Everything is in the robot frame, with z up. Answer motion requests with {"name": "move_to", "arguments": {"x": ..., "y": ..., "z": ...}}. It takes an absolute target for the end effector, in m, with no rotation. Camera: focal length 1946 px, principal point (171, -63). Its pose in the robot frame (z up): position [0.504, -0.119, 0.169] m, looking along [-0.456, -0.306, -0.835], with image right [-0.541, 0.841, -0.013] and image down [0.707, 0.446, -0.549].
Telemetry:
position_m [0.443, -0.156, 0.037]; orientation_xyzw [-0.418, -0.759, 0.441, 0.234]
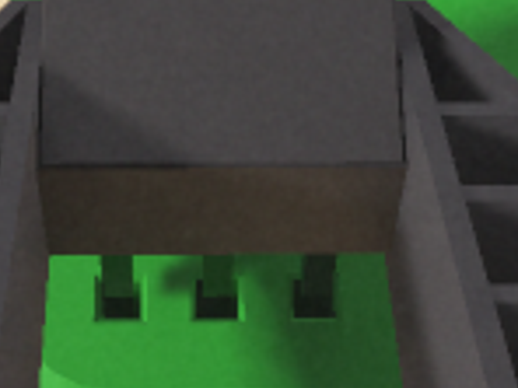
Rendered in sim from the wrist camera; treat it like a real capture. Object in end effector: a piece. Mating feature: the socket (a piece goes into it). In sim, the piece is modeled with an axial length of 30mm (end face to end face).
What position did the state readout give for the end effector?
[0.443, -0.156, 0.037]

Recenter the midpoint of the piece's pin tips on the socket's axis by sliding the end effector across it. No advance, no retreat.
{"name": "move_to", "arguments": {"x": 0.443, "y": -0.156, "z": 0.037}}

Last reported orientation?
[-0.418, -0.759, 0.441, 0.234]

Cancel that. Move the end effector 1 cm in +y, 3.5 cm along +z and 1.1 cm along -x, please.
{"name": "move_to", "arguments": {"x": 0.432, "y": -0.146, "z": 0.072}}
